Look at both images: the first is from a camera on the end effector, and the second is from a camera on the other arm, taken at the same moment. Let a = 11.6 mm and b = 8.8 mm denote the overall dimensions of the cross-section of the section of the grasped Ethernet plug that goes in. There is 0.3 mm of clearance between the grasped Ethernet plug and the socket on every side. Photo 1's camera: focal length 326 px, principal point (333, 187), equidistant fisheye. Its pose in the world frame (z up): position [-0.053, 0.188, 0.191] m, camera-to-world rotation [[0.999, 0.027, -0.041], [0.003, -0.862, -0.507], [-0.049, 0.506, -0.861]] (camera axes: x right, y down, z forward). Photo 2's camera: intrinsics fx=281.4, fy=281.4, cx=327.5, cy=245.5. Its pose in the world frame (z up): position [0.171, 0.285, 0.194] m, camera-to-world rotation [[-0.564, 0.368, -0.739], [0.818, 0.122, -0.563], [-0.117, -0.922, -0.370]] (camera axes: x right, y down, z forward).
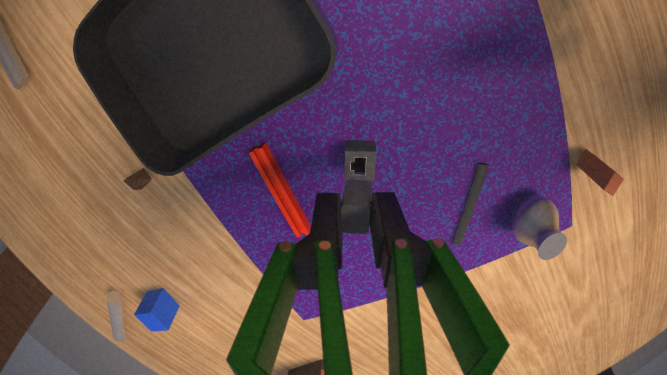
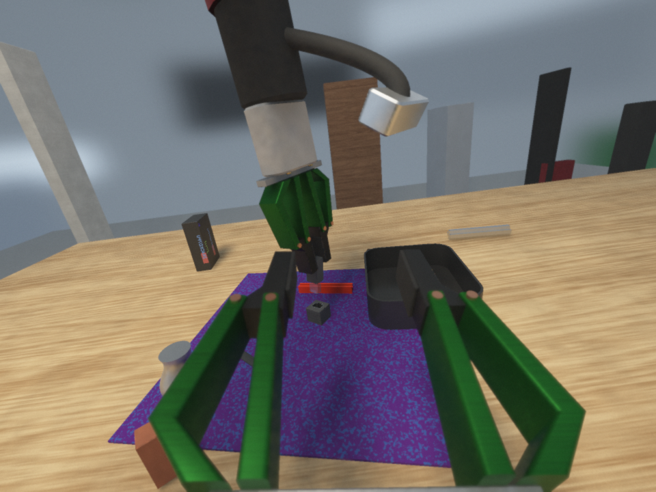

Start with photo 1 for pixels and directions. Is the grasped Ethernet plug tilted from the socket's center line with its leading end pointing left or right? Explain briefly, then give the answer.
Leading end at (359, 181)
30 mm back along its center line: (356, 206)
If it were straight, that would be at (360, 210)
The difference has a component of 3.9 px left
At about 1.96 px/mm, that's 3.9 / 1.96 = 2.0 mm
Its rear end leans asin(2.0 / 30) = 4° that way, so its leading end points right
=> right
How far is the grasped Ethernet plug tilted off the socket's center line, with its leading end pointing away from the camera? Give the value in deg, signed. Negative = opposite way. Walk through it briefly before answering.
If it were straight, the grasped Ethernet plug would be seen about 29° from end-on
It's seen about 25° from end-on
Its rear end leans 29 - 25 = 4° closer to the camera, so its leading end points farther from the camera
=> +4
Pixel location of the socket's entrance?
(359, 166)
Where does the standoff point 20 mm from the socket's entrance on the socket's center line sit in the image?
(360, 181)
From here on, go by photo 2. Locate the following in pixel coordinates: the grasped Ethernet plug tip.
(315, 291)
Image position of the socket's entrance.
(317, 305)
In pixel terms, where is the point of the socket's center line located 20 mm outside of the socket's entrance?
(315, 291)
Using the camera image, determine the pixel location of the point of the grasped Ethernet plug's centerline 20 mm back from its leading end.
(314, 276)
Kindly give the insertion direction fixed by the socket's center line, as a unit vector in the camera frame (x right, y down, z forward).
[0.12, 0.92, 0.37]
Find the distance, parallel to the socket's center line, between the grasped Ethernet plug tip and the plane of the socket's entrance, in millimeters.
18.9 mm
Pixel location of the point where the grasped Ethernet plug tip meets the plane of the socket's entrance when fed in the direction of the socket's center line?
(317, 305)
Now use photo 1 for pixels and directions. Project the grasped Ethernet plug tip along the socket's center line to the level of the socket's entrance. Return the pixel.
(358, 166)
